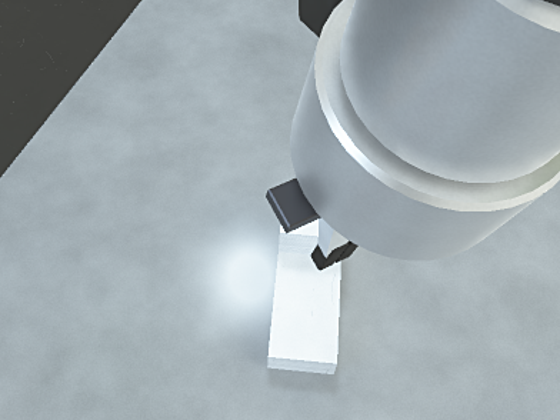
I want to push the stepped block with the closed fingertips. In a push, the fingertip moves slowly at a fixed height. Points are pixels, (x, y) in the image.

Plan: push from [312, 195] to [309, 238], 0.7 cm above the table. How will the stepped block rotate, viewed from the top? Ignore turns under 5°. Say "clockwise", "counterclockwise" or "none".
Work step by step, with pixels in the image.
In the image, it goes mostly down.
The center of mass is at [308, 275]. Projected to the push's height, it's at [307, 281].
The push's line passes through the center of mass.
Pushing down, through the center of mass, slides it with almost no turn.
Answer: none
